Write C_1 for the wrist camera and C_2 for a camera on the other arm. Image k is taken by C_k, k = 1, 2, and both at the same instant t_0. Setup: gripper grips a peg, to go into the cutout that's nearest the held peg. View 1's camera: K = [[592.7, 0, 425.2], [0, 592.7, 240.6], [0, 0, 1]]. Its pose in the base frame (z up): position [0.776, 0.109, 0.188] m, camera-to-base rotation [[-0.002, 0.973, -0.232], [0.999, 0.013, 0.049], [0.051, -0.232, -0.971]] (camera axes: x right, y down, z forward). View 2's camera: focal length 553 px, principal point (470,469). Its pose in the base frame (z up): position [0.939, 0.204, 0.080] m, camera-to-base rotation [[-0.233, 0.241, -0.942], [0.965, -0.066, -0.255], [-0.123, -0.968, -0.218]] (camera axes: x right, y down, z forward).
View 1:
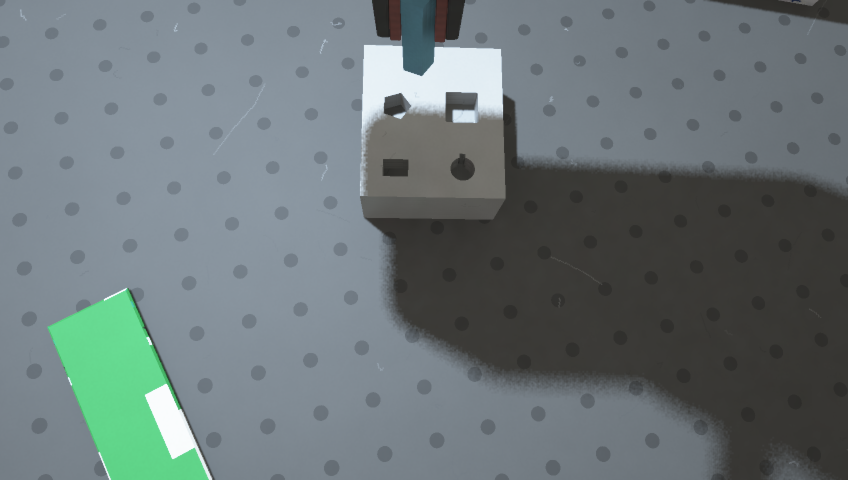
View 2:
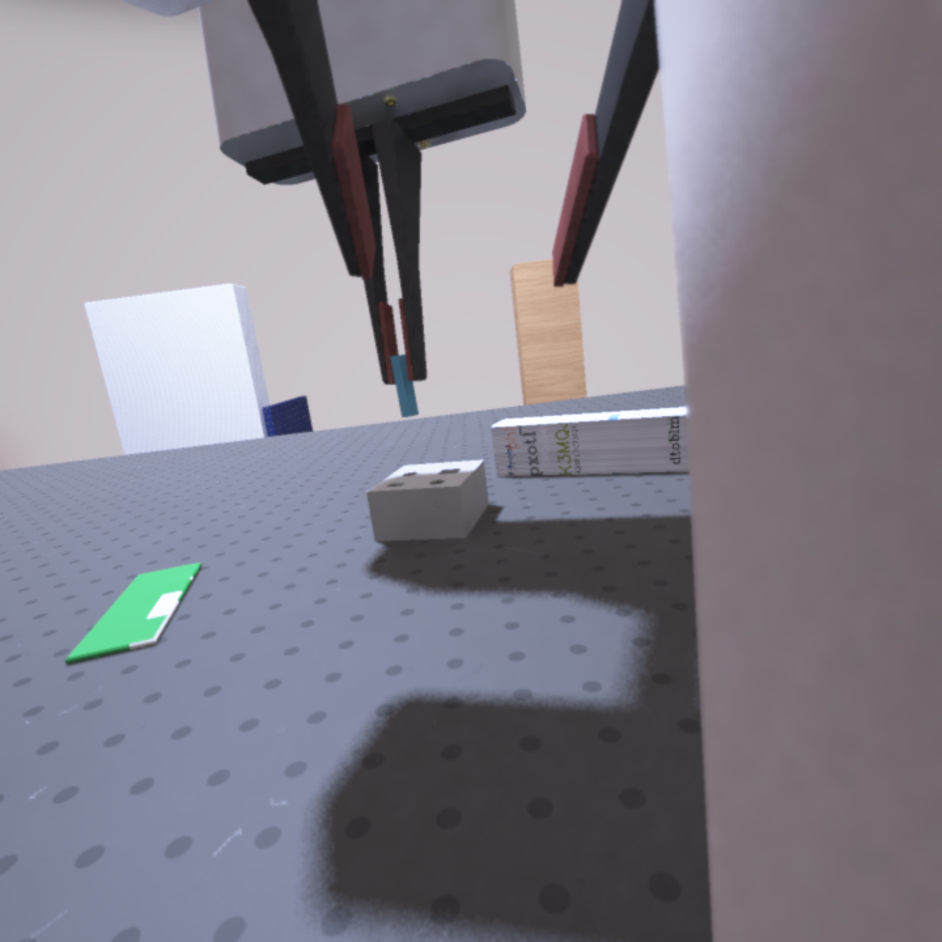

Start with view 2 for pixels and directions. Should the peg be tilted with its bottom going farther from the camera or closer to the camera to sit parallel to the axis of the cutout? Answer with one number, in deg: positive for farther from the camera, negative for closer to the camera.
1
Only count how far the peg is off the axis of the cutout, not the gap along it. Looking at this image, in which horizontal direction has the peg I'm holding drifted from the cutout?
To the right.
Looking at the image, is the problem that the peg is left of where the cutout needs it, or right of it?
It's right of it.
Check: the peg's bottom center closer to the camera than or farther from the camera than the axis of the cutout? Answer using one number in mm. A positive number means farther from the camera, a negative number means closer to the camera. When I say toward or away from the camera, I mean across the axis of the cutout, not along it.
-3.4
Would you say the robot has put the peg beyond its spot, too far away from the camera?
No
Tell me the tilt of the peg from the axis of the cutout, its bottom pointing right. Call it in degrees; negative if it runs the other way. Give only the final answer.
2
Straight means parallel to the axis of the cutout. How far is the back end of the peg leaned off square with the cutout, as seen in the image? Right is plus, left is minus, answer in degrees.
-2°
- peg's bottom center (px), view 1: (417,61)
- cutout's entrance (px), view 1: (396,105)
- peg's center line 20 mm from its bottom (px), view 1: (417,14)
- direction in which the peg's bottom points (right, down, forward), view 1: [-0.01, 0.23, 0.97]
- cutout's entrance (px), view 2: (410,473)
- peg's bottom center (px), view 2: (410,415)
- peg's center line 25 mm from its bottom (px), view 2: (400,362)
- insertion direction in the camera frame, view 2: [0.12, 0.97, 0.22]
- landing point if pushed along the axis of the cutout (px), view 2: (419,474)
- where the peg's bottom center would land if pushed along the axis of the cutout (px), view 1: (413,110)
